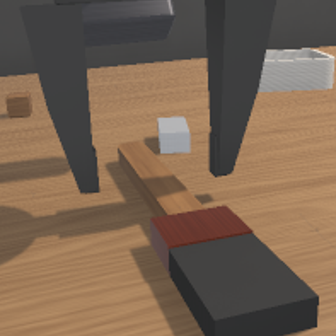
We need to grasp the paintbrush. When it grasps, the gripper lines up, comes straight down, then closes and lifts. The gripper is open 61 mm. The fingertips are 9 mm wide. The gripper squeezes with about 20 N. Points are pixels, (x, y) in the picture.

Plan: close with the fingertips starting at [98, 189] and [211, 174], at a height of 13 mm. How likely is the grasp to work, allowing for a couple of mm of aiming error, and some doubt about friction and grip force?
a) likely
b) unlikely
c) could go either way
c
